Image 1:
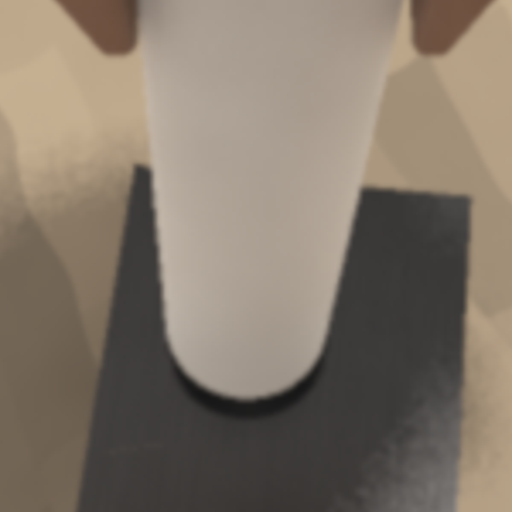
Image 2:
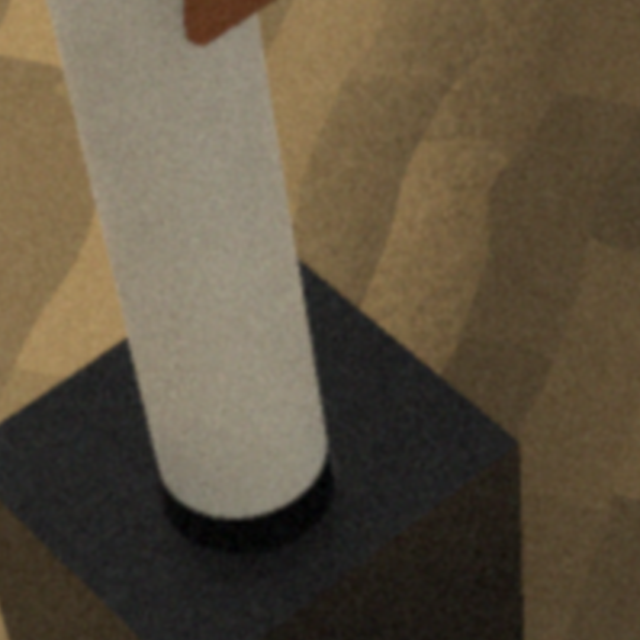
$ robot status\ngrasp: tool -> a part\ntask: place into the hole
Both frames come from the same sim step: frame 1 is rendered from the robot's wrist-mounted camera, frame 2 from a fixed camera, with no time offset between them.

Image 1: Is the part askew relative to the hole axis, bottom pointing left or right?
left
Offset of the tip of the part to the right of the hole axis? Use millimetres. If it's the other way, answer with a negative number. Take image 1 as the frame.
0.0
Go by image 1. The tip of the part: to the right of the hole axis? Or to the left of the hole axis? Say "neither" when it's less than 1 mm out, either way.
neither
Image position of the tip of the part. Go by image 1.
(246, 320)
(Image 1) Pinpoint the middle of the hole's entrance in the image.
(247, 337)
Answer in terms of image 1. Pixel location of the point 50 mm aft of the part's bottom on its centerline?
(255, 188)
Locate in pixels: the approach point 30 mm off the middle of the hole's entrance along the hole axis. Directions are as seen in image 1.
(243, 271)
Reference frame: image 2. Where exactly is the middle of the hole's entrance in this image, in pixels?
(248, 480)
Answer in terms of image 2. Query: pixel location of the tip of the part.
(242, 450)
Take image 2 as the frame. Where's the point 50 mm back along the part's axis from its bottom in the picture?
(197, 225)
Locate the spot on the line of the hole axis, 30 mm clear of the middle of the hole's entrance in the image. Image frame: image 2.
(229, 359)
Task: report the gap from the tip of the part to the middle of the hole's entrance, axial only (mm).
8.1 mm
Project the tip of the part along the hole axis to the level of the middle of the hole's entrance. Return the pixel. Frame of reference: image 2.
(247, 481)
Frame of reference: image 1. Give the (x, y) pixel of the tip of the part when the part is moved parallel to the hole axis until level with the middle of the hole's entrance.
(247, 336)
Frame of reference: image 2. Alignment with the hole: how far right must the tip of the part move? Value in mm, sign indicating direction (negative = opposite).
0.2
